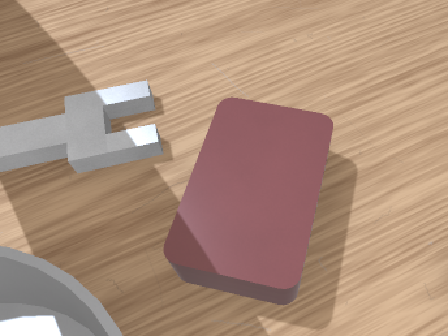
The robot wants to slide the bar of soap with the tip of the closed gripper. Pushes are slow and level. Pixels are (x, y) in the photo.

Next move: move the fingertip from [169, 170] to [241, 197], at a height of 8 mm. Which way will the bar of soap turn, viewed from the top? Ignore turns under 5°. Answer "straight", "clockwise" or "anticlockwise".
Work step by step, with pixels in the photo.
In the photo, it goes mostly right.
The center of mass is at [256, 195]. Projected to the push's height, it's at [256, 200].
The push's line passes through the center of mass.
Pushing right, through the center of mass, slides it with almost no turn.
Answer: straight
